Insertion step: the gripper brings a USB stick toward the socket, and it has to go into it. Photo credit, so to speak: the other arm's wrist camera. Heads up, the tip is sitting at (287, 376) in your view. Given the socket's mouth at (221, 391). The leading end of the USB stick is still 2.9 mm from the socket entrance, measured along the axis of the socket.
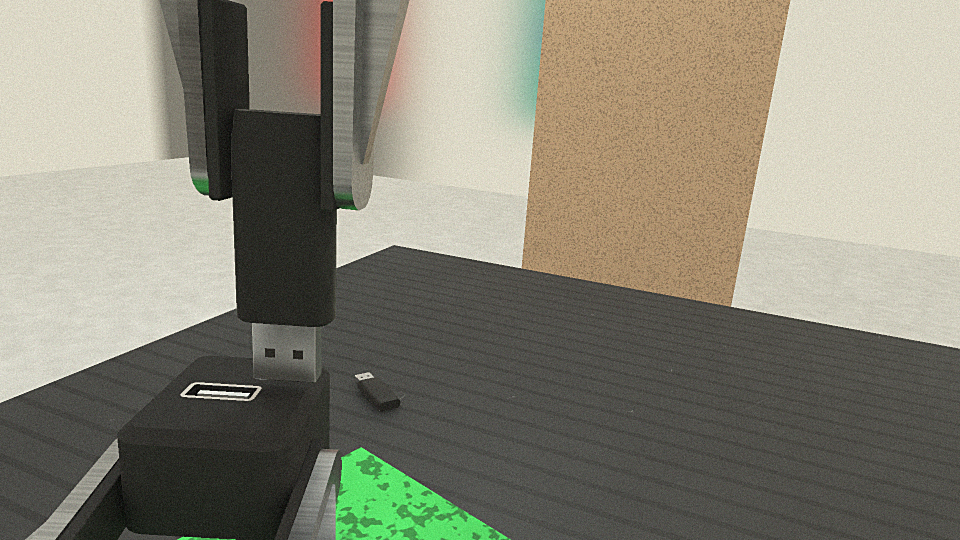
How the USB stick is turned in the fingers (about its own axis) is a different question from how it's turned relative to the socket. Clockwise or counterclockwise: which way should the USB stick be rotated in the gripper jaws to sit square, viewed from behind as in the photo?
Clockwise
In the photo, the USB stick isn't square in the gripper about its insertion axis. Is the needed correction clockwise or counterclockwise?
Clockwise
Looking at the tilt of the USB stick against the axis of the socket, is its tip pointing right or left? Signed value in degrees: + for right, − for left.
0
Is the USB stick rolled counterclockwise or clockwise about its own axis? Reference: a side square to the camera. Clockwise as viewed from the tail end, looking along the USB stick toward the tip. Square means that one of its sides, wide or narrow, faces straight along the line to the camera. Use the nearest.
clockwise
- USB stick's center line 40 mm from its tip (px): (285, 170)
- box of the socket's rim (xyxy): [184, 384, 258, 399]
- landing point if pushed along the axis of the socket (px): (288, 389)
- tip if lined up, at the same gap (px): (221, 377)
